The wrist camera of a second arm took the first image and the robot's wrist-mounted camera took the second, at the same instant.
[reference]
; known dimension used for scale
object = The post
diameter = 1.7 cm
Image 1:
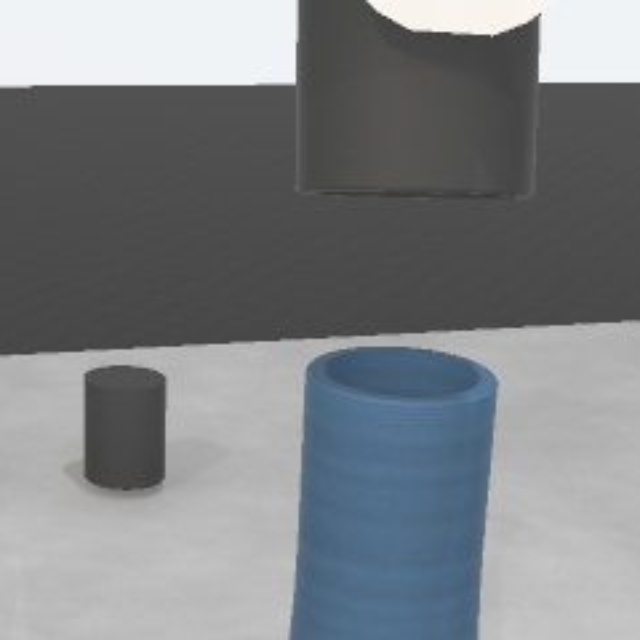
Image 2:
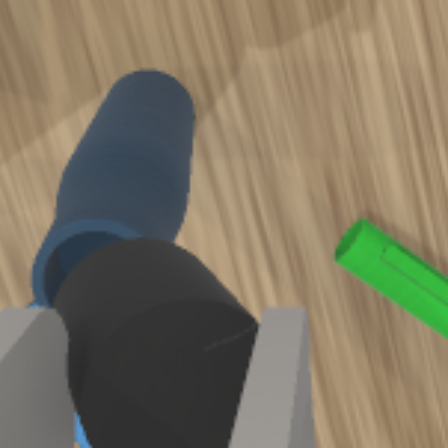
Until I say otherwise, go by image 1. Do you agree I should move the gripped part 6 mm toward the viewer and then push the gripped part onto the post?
No. Tilt the gripped part's tail end 2.7° to the right and 13.5° toward the viewer, pivoting on its leading end. Then make that move, and slide it straight on.
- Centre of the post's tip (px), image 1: (402, 372)
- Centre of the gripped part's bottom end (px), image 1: (414, 195)
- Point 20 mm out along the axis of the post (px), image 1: (418, 139)
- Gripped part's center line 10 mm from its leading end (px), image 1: (417, 74)
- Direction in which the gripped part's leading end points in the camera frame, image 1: [-0.02, 0.97, 0.25]
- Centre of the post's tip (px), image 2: (97, 282)
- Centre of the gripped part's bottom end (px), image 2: (138, 321)
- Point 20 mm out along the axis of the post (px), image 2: (81, 334)
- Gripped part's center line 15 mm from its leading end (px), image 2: (163, 361)
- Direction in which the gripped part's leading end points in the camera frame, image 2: [-0.36, -0.25, 0.90]
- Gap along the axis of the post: 14 mm
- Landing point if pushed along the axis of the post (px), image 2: (145, 286)
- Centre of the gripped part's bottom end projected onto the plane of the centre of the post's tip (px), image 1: (404, 352)
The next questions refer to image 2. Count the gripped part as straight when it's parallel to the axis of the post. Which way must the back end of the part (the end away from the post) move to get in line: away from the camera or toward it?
Away from the camera
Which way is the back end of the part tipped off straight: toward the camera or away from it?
The back end is tipped toward the camera.
